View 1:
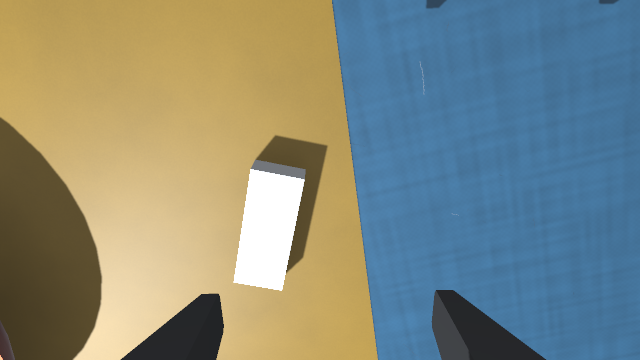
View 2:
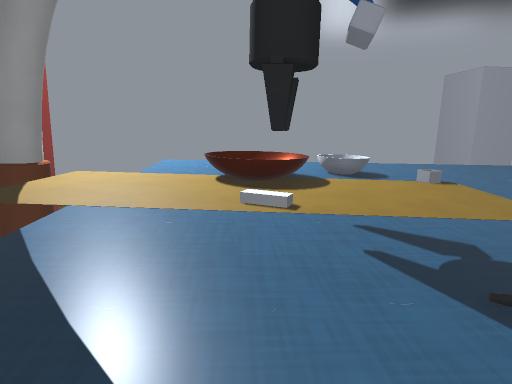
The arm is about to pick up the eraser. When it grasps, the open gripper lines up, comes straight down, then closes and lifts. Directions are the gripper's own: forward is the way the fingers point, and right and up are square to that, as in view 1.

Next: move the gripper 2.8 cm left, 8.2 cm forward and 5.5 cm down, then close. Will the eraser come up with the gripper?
No
